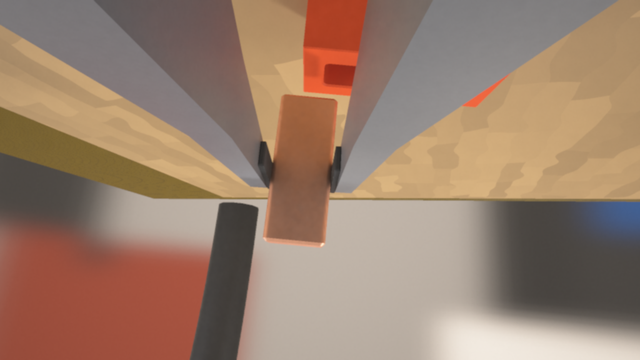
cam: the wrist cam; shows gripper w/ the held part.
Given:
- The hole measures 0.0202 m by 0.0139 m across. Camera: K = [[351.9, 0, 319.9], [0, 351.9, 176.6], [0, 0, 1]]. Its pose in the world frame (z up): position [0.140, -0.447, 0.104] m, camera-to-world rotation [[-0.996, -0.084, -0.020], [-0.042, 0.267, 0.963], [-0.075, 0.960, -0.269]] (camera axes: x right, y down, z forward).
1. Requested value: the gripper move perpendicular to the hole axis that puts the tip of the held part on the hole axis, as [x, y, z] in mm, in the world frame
[-14.2, -0.5, 0.0]
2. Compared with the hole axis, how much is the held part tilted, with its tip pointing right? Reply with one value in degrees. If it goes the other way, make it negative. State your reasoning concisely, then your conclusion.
Tip at [309, 103]
30 mm back along its center line: [300, 185]
If it were straight, that would be at [302, 185]
The difference has a component of 1.6 px left
At about 2.99 px/mm, that's 1.6 / 2.99 = 0.5 mm
Its back end leans asin(0.5 / 30) = 1° that way, so its tip points right
Answer: 1
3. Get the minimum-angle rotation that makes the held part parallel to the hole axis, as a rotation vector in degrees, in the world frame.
[2, -1, 0]
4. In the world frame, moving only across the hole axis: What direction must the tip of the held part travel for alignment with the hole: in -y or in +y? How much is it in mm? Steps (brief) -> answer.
Move right ≈ 14.2 mm, along [-1.00, -0.03, 0.00]
Move away from the camera ≈ 0.0 mm, along [-0.03, 1.00, 0.00]
y: 14.2 × -0.03 + 0.0 × 1.0 = -0.4 mm
Answer: -y, 0.4 mm
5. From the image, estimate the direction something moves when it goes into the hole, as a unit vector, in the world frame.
[0.00, 0.00, -1.00]
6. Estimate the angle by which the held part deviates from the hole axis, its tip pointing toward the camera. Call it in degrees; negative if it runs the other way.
2
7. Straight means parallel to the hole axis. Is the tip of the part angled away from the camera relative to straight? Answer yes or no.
no
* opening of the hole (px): [351, 77]
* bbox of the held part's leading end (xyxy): [284, 93, 335, 112]
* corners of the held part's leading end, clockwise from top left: [284, 93], [335, 99], [333, 112], [286, 108]
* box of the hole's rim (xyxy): [322, 64, 383, 90]
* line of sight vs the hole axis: 58°
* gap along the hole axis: 11.6 mm
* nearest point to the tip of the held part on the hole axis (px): [349, 106]
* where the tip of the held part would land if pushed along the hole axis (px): [312, 75]
